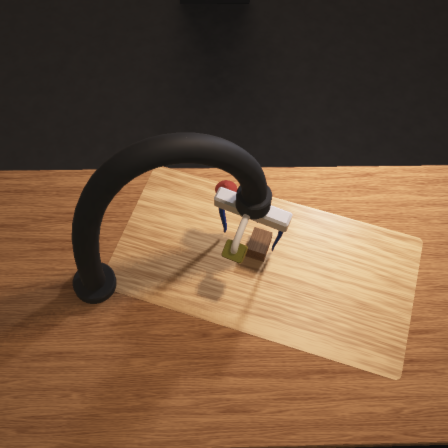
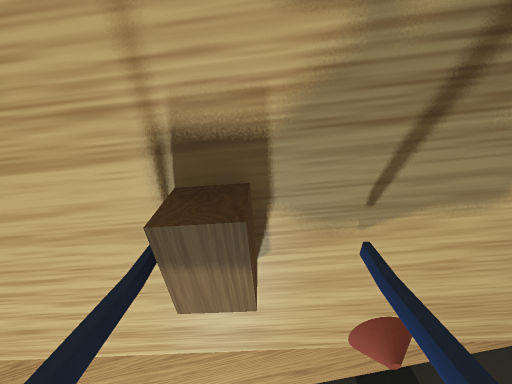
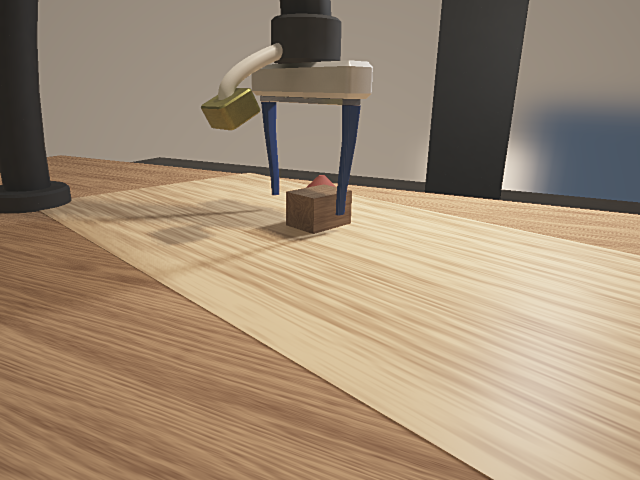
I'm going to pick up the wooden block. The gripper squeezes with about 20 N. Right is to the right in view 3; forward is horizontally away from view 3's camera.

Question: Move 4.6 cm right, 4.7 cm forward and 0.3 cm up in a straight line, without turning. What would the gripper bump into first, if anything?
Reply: Nothing
